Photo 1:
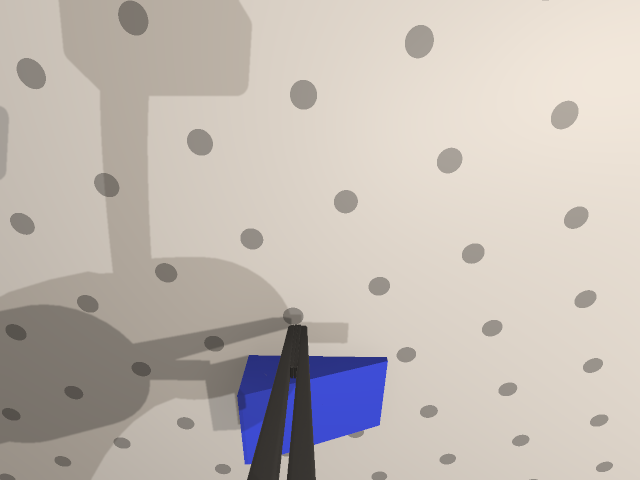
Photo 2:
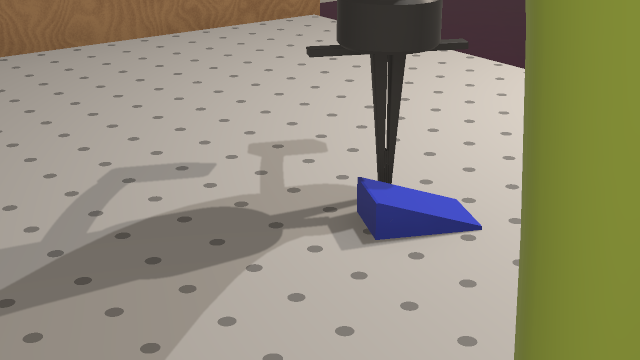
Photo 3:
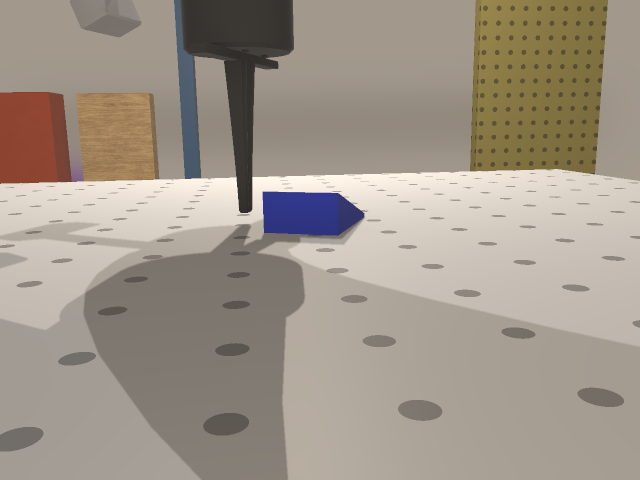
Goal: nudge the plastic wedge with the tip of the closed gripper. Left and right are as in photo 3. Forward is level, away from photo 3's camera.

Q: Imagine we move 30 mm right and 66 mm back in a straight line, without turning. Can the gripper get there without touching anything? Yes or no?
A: No
